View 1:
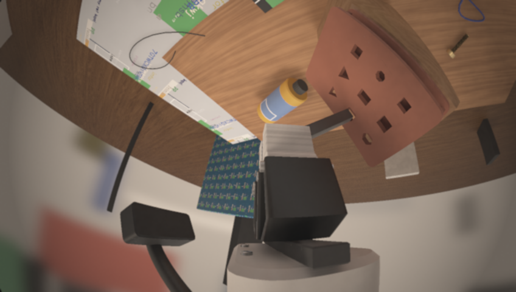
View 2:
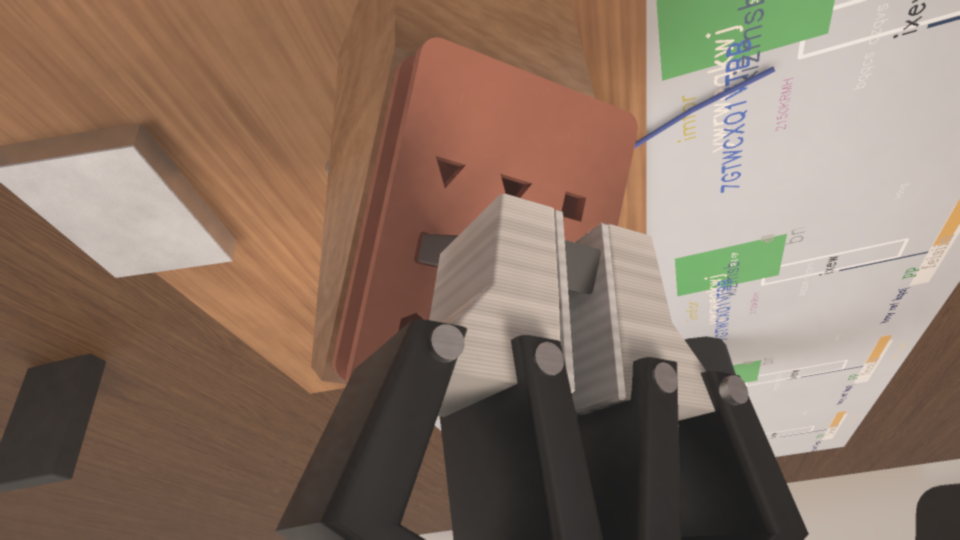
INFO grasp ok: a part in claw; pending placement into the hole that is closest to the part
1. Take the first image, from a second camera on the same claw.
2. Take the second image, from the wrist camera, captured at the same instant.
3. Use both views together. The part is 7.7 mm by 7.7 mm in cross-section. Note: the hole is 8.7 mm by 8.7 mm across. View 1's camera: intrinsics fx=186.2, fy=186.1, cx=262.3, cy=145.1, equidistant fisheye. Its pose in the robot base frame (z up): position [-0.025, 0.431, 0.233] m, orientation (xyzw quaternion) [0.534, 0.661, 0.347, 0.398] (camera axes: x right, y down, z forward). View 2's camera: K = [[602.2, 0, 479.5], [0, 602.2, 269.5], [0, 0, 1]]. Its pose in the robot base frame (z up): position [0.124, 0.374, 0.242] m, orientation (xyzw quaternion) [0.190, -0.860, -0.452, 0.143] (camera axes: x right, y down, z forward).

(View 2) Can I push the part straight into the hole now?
Yes. It's lined up and straight, so guide it straight in.
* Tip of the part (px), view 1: (348, 115)
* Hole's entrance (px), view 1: (349, 114)
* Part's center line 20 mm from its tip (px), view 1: (328, 123)
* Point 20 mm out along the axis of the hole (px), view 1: (331, 122)
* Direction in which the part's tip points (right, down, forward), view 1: [0.88, -0.37, 0.29]
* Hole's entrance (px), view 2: (431, 249)
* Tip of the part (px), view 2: (434, 250)
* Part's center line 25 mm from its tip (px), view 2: (472, 254)
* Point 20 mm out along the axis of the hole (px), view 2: (460, 253)
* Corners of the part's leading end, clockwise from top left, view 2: (423, 232), (450, 239), (444, 267), (417, 261)
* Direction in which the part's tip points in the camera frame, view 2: [-0.41, -0.07, 0.91]
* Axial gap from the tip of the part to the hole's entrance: 2.2 mm
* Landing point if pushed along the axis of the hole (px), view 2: (431, 250)
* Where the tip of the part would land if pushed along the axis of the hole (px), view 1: (349, 114)
